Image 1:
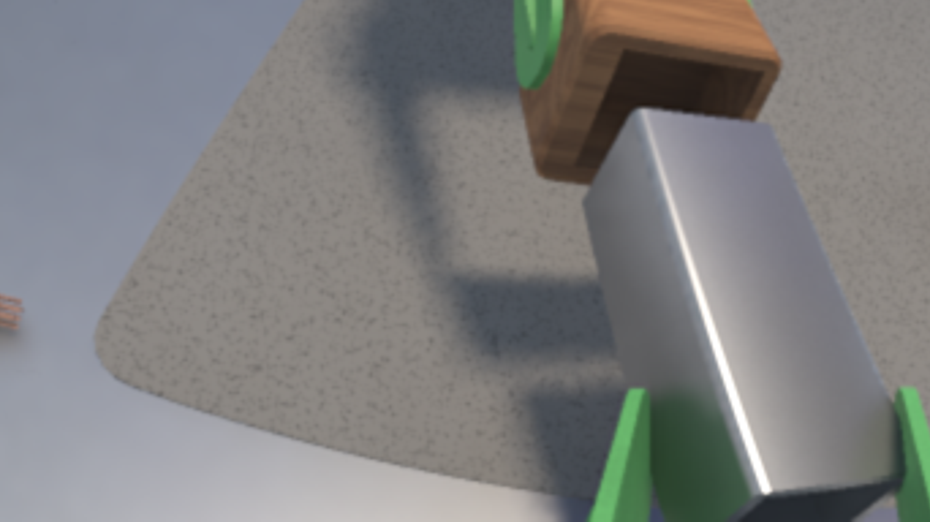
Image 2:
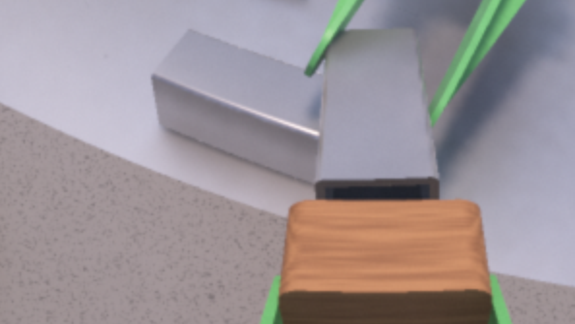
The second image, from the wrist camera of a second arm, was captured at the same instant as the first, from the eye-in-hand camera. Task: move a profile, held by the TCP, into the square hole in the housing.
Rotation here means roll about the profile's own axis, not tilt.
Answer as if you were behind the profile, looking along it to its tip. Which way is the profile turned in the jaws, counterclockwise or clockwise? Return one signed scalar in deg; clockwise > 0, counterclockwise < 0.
28
